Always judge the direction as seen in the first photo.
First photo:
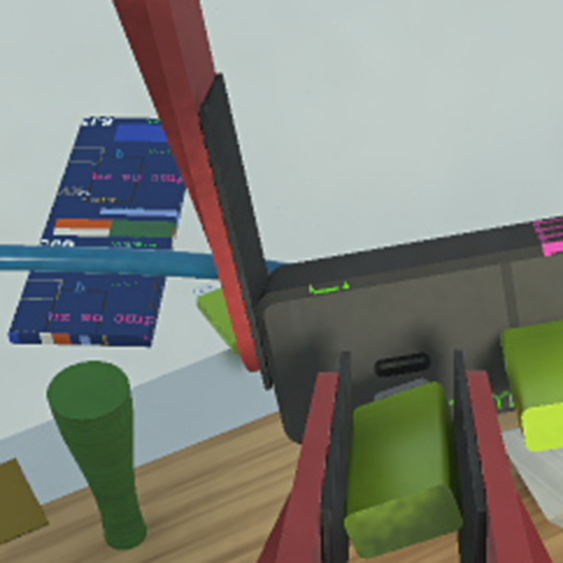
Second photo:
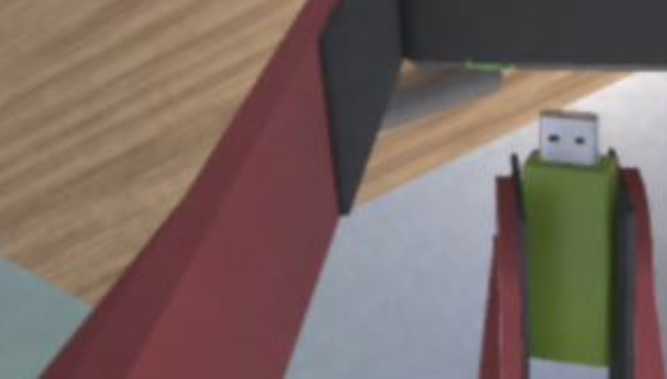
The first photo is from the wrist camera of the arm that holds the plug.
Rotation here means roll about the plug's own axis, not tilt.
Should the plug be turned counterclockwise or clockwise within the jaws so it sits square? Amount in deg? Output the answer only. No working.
Clockwise, 20 deg
